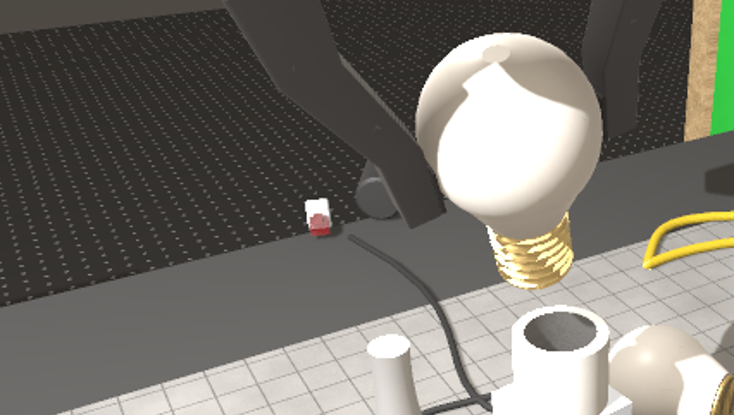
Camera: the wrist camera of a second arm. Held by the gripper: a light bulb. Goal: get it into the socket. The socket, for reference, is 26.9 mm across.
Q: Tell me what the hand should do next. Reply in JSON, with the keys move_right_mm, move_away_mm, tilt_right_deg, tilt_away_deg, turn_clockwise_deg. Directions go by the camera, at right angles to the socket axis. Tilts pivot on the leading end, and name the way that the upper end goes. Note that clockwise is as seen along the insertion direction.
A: {"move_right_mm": 8.2, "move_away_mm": 10.5, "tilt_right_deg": 6, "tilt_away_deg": 21, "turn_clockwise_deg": 0}
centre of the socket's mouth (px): [560, 331]
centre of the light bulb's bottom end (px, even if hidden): [535, 261]
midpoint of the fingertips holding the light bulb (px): [517, 163]
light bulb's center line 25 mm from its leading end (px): [525, 209]
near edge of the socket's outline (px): [561, 352]
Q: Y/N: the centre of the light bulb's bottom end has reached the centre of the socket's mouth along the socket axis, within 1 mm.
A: no
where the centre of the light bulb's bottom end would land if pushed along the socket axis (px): [538, 348]
